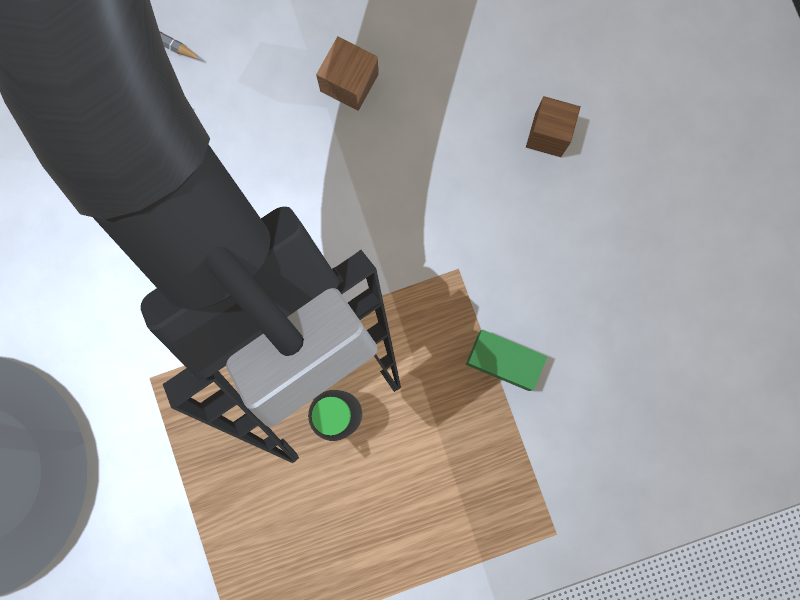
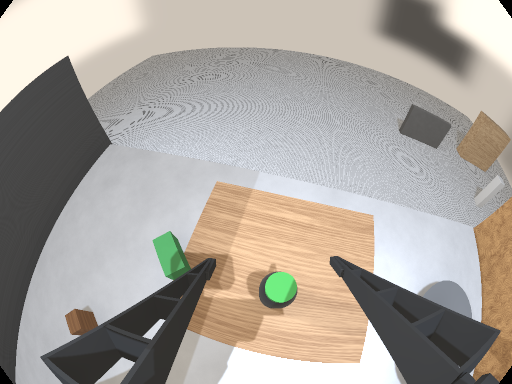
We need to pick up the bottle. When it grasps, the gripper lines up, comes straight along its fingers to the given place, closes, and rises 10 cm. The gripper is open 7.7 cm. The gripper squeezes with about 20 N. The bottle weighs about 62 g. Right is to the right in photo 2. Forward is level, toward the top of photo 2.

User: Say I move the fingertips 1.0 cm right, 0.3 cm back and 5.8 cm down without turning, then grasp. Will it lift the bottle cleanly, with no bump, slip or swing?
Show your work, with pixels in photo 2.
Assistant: Open fingertips: (239, 280) and (319, 277)
Their height above the table: 7.5 cm
Way in: clear.
The fingers overlap it by 1.6 cm from their tips.
Width at the pads: 2.7 cm
Once gripped, the pads press on it head-on.
Weight: about 62 g
Center of mass: (276, 291)
The pads can hold that.
Answer: Yes.

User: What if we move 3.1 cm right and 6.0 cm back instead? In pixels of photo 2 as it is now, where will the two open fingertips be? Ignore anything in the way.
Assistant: (263, 353) and (377, 335)

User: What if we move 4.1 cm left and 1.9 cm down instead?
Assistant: (171, 264) and (268, 269)
